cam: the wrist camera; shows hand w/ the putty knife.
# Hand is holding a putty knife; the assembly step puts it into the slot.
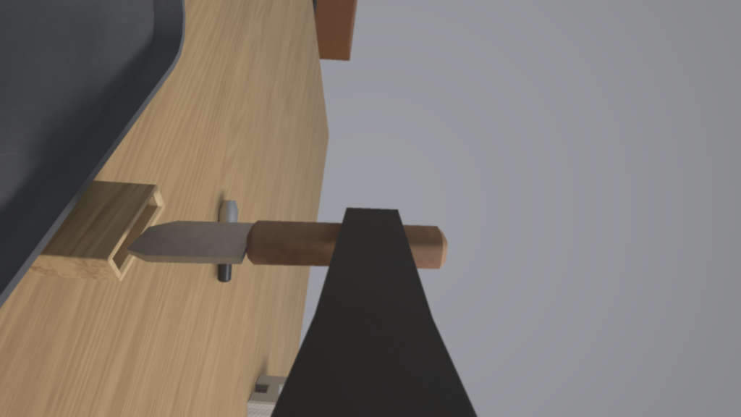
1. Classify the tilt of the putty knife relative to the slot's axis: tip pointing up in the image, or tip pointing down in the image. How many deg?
Down, 3°
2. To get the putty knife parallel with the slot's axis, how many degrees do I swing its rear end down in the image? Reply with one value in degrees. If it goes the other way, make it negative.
3
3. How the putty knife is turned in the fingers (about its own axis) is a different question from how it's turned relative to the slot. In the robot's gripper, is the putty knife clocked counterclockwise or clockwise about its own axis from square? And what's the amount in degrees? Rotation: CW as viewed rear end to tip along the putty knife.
Clockwise, 13°
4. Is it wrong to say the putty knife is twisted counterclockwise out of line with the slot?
Yes
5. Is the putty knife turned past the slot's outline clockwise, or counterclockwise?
clockwise
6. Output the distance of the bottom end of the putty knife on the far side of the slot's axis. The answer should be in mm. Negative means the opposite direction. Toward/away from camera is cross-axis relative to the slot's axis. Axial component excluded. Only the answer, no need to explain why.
-7.3
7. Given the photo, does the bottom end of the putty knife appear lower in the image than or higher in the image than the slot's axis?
Lower
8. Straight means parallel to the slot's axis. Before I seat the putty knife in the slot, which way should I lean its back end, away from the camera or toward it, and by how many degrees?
Toward the camera, by 5 degrees.
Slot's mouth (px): x=139, y=230
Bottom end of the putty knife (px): x=138, y=238
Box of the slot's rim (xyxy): [114, 194, 160, 270]
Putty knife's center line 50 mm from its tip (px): x=294, y=243
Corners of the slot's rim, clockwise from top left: x=155, y=194, x=160, y=206, x=121, y=270, x=114, y=258
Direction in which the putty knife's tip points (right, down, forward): [-1.00, -0.03, -0.08]
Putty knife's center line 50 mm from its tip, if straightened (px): x=291, y=249
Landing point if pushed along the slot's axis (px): x=126, y=238
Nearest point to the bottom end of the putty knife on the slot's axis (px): x=151, y=230
